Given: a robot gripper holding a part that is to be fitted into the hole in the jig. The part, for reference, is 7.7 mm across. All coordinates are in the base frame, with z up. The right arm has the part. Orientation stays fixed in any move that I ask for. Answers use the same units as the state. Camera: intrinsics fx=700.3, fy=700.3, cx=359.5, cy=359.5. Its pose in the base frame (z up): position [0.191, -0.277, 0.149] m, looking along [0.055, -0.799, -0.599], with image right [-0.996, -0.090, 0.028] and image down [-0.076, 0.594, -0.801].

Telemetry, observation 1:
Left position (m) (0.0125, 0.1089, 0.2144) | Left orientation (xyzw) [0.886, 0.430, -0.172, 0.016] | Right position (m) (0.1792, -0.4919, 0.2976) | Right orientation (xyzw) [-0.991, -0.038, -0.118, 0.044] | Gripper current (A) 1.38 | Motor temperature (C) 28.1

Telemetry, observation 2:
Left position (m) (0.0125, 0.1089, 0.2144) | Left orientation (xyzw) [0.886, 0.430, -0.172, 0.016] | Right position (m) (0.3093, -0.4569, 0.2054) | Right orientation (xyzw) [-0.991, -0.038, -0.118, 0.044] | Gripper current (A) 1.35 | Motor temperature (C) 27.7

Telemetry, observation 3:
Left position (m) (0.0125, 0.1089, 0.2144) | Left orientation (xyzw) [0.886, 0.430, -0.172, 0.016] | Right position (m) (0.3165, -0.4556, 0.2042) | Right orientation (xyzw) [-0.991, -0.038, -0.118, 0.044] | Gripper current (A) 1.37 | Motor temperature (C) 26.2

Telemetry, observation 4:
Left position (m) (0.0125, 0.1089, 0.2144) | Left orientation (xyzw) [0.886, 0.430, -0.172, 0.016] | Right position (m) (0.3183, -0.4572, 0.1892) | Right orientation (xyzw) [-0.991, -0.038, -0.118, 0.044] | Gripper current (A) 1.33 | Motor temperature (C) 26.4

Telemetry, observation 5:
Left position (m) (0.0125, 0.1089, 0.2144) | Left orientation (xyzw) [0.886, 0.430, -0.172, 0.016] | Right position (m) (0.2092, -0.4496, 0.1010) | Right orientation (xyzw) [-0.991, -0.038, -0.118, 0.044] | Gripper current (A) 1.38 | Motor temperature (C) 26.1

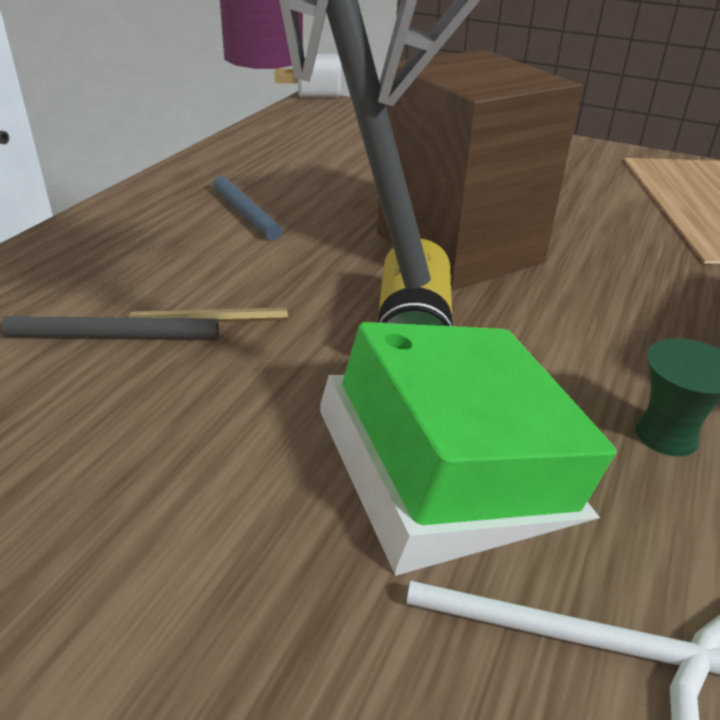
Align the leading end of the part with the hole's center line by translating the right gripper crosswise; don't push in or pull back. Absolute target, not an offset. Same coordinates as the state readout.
(0.2090, -0.4483, 0.1011)
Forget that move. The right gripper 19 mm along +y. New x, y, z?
(0.2092, -0.4306, 0.1010)
